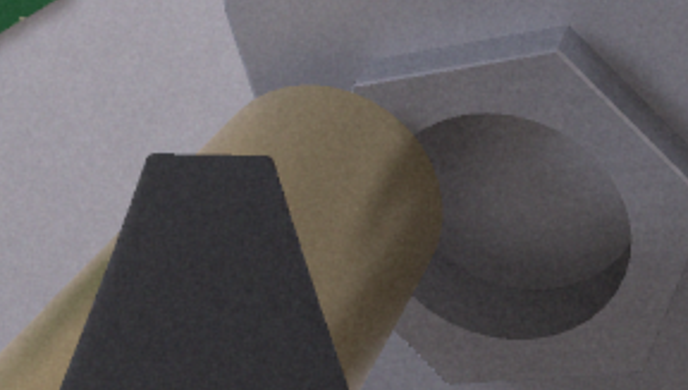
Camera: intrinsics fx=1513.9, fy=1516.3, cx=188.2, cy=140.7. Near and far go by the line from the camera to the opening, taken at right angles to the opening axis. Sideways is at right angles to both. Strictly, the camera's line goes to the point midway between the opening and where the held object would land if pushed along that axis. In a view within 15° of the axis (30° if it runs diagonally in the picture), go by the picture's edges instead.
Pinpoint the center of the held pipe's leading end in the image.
(322, 200)
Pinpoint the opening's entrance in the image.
(498, 230)
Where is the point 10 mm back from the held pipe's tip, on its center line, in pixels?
(301, 227)
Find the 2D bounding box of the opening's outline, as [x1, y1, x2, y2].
[375, 113, 630, 339]
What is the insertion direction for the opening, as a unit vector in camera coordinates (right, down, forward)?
[0.38, -0.43, 0.82]
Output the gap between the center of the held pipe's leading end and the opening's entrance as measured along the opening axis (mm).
1.6 mm
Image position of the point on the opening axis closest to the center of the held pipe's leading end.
(496, 235)
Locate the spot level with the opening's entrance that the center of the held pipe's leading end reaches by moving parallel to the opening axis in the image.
(325, 195)
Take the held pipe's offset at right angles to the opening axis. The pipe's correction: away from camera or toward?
Toward the camera.
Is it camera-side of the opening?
No.
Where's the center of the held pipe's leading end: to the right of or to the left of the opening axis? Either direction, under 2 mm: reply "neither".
left
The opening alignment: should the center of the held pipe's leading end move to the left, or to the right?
right
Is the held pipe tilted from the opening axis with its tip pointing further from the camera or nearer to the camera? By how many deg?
further, 4°
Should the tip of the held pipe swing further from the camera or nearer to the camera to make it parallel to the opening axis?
nearer
